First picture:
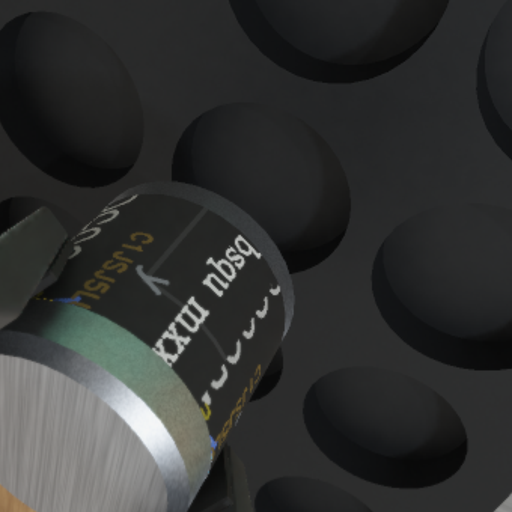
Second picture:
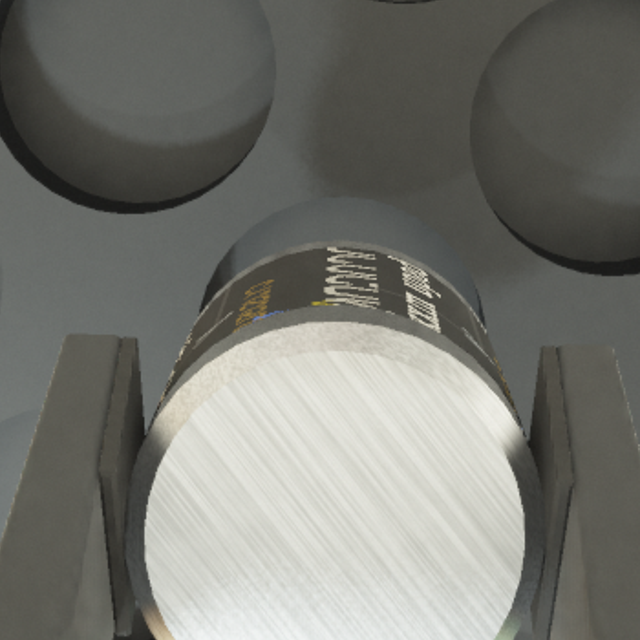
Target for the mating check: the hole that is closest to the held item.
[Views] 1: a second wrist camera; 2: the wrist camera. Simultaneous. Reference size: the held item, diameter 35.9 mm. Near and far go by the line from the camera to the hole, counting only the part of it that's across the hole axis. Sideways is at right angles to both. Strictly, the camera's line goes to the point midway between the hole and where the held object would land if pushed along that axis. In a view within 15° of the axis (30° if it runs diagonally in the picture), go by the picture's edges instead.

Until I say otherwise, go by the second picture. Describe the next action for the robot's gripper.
It's lined up and straight, so guide it straight in.
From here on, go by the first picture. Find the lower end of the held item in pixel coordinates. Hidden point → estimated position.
(195, 273)
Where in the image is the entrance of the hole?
(257, 194)
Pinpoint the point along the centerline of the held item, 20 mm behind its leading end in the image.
(137, 347)
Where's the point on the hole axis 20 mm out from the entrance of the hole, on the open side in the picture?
(215, 248)
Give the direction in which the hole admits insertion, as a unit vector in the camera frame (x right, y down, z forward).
[0.41, -0.57, 0.72]
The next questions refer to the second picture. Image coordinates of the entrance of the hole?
(341, 340)
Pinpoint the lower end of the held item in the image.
(338, 398)
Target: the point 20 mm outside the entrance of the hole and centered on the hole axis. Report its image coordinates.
(340, 383)
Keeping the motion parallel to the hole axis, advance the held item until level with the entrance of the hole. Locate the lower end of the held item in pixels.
(339, 337)
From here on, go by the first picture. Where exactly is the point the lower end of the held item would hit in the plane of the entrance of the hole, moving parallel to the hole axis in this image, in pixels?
(256, 196)
